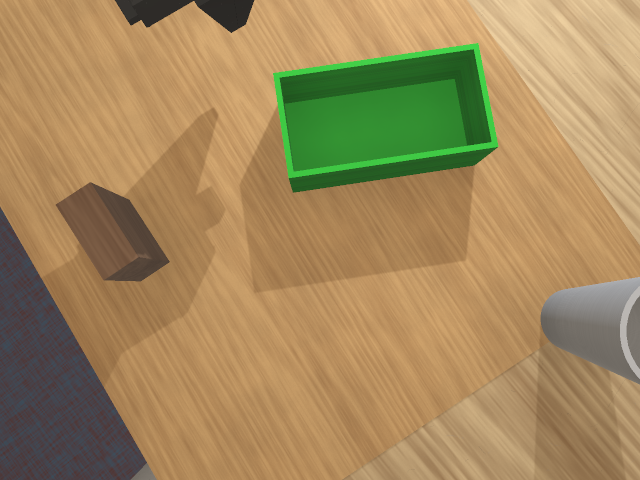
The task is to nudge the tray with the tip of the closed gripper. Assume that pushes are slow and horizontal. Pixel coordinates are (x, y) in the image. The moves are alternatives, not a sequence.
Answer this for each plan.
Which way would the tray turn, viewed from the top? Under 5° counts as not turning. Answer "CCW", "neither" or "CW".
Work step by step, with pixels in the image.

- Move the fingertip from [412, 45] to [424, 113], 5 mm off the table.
Center of mass: [379, 124]
Looking along the push, its line passes 39 mm left of the center of mass.
Pushing on the left turns it clockwise.
Answer: CW

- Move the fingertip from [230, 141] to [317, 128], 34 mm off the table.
Center of mass: [379, 124]
Looking along the push, its line passes 1 mm right of the center of mass.
That leaves almost no lever to turn it.
Answer: neither

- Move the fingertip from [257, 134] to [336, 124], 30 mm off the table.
Center of mass: [379, 124]
The line of the push goes through the center of mass.
That leaves almost no lever to turn it.
Answer: neither

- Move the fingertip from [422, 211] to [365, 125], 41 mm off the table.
Center of mass: [379, 124]
Looking along the push, its line passes 15 mm left of the center of mass.
Pushing on the left turns it clockwise.
Answer: CW

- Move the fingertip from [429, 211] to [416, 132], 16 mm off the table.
Center of mass: [379, 124]
Looking along the push, its line passes 27 mm right of the center of mass.
Pushing on the right turns it counterclockwise.
Answer: CCW
